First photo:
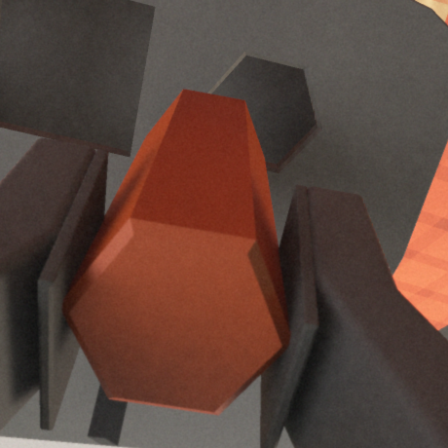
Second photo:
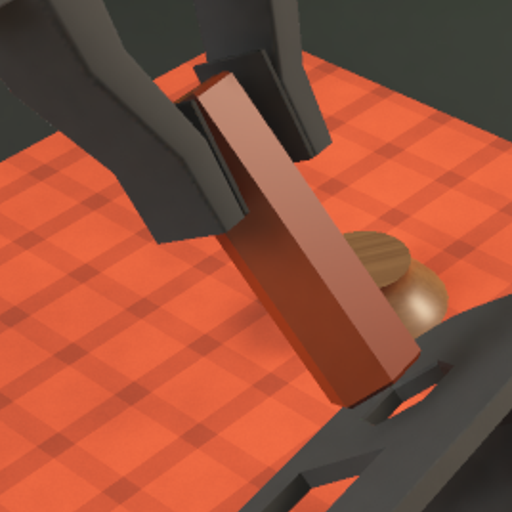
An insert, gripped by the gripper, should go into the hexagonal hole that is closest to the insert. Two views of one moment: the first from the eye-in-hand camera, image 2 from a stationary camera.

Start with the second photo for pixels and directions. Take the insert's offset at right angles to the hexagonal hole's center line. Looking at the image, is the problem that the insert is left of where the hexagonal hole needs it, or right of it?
It's left of it.
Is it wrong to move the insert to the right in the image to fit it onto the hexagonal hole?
No
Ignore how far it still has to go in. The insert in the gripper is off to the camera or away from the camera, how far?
To the camera, 12.6 mm.
